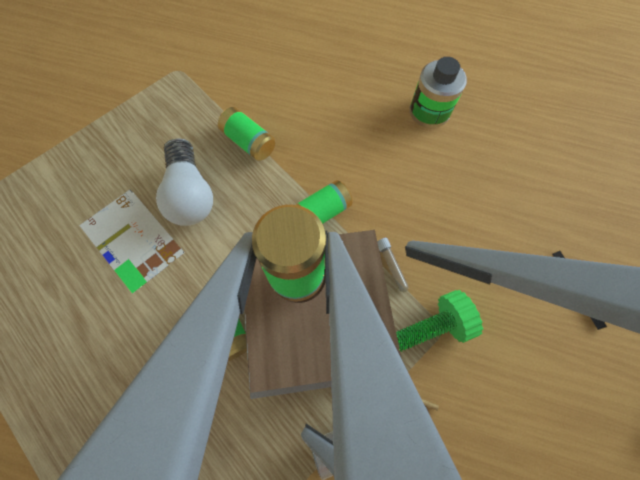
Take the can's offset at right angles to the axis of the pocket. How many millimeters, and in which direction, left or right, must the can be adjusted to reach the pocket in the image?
1 mm, right

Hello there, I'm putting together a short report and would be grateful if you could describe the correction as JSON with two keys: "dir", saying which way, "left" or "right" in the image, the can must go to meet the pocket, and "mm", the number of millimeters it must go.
{"dir": "right", "mm": 1}

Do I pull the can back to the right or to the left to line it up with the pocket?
right

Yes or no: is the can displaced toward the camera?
Yes

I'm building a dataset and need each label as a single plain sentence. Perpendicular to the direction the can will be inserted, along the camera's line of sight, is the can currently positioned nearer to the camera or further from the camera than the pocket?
It is positioned nearer to the camera.
